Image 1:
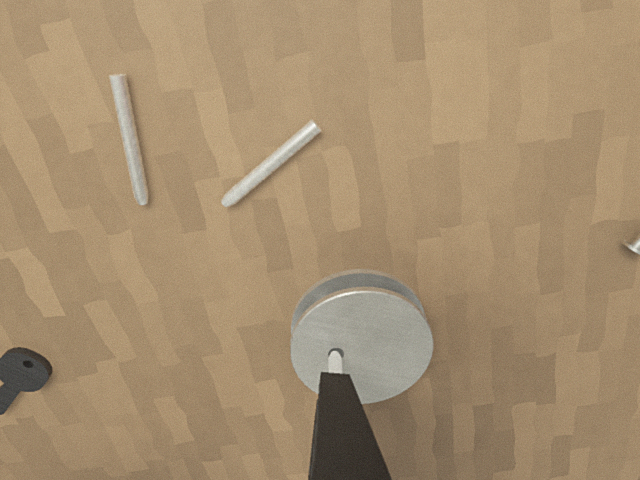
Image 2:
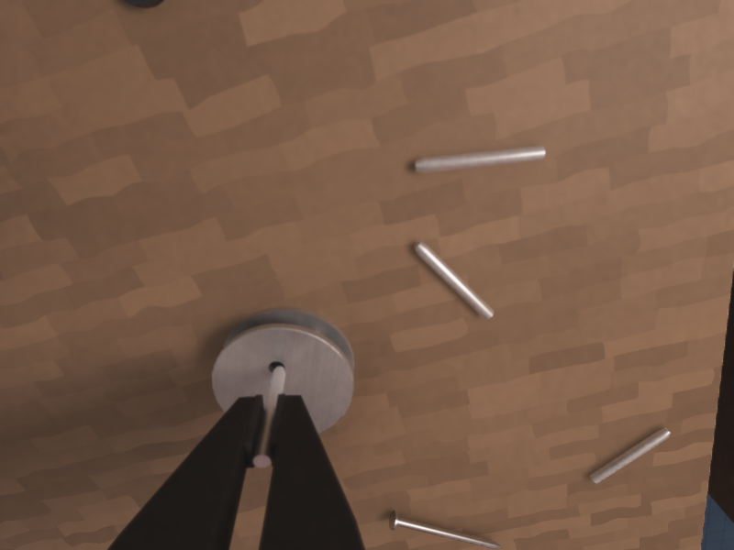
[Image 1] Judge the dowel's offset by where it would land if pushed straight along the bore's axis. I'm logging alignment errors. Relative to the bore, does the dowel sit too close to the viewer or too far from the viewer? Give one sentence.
It sits too close to the viewer.
